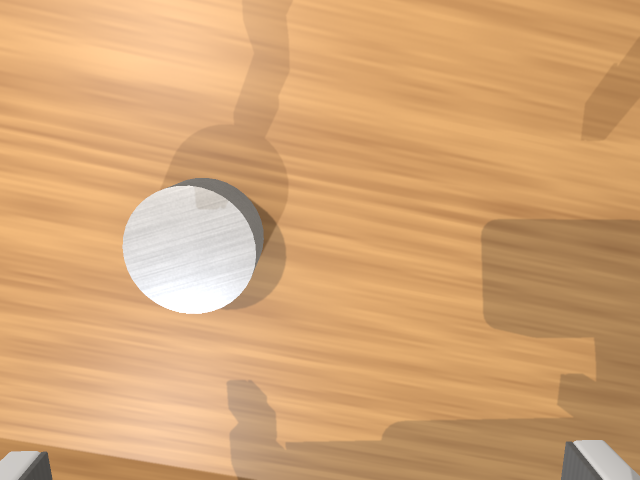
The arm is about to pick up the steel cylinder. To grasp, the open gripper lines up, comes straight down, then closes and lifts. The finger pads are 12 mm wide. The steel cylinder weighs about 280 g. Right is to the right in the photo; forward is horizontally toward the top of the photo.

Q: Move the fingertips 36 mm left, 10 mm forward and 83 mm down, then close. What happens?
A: It slips out as the fingers close.

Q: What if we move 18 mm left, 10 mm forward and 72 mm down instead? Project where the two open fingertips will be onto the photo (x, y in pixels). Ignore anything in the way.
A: (108, 306) and (411, 301)

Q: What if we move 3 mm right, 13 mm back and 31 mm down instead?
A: (130, 432) and (509, 425)

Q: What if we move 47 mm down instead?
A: (136, 364) and (483, 357)
